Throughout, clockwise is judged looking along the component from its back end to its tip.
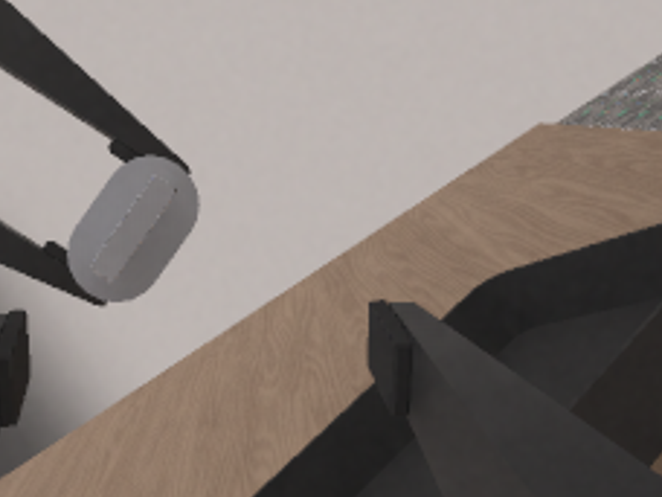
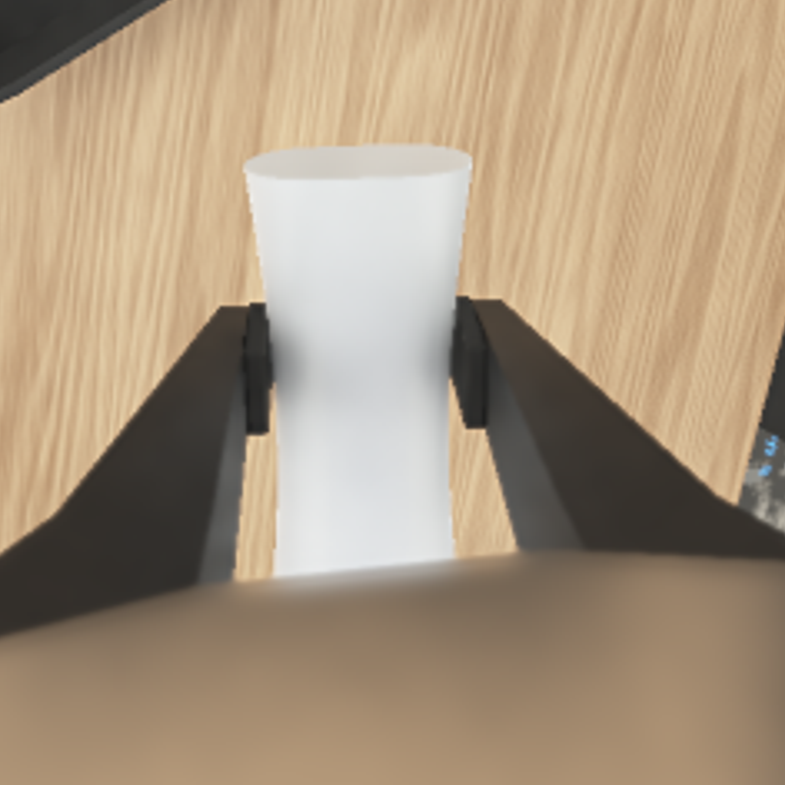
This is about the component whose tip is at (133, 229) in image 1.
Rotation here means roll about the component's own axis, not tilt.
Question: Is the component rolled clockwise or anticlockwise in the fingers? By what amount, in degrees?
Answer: anticlockwise, 3 deg
